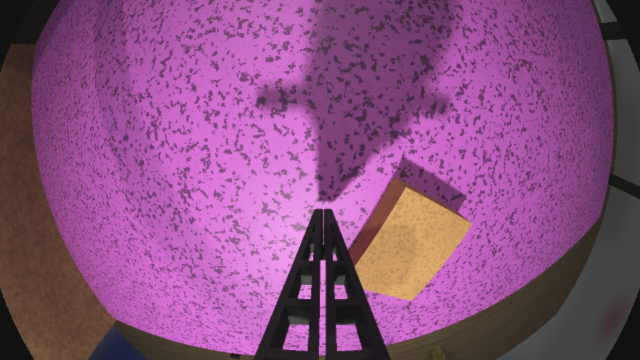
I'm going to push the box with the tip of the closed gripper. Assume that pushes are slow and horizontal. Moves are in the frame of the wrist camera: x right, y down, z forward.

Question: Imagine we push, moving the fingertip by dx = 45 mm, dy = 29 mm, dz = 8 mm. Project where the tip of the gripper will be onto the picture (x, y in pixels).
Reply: (383, 250)

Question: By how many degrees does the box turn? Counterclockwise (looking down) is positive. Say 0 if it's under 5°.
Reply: 13
